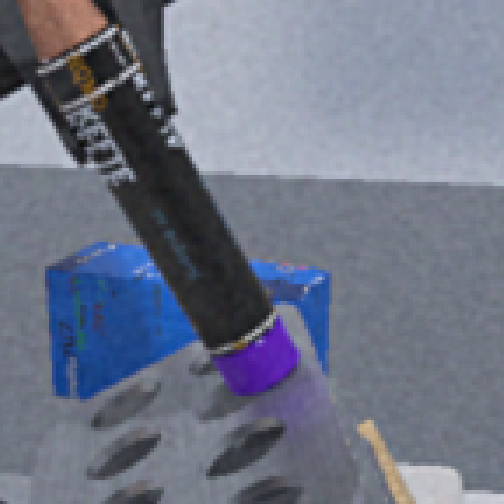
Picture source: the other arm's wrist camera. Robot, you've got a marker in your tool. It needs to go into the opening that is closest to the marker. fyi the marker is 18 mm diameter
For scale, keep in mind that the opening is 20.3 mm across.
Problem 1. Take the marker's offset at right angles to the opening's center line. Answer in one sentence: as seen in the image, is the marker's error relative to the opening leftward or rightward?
Its error is rightward.
